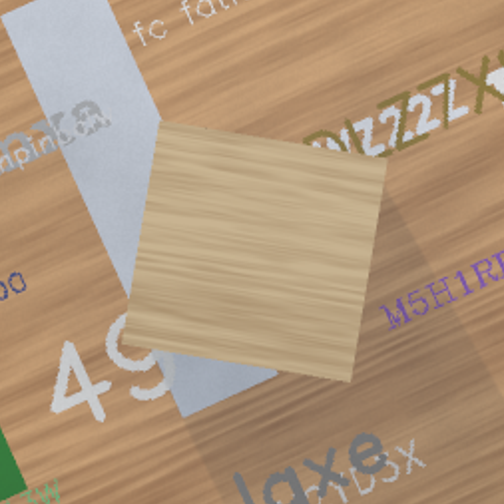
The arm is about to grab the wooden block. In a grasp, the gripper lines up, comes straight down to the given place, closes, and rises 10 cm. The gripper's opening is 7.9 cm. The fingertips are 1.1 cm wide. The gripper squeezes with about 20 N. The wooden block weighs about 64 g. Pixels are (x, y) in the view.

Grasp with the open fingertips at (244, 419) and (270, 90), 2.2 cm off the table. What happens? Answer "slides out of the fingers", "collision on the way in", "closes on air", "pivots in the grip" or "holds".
holds
